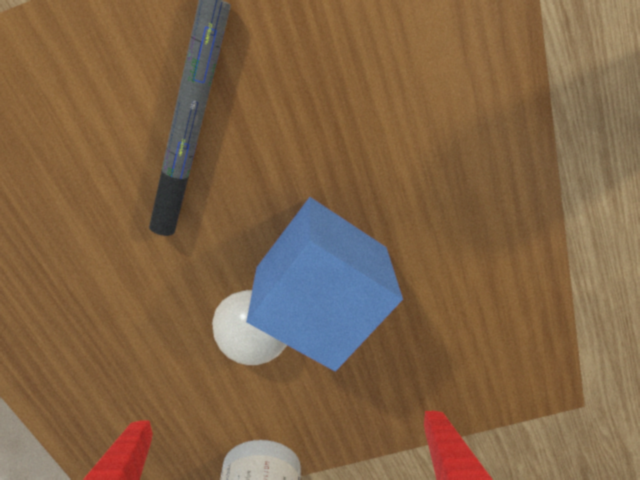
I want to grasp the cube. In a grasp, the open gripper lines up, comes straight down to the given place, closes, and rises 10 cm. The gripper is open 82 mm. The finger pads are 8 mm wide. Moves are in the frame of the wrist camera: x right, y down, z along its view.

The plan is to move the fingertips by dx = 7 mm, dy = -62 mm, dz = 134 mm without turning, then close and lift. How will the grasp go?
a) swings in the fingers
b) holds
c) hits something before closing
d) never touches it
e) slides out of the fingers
e

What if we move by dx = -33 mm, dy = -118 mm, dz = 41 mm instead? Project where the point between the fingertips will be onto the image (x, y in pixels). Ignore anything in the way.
(210, 75)
